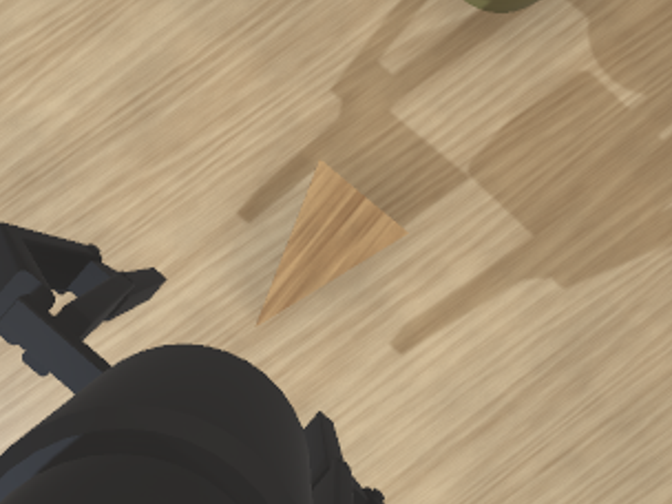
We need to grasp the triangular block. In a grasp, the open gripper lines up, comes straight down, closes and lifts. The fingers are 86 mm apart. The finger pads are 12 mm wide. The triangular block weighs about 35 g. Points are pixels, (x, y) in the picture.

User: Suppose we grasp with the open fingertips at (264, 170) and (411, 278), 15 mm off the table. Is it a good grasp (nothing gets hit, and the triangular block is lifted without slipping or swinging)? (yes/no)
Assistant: yes
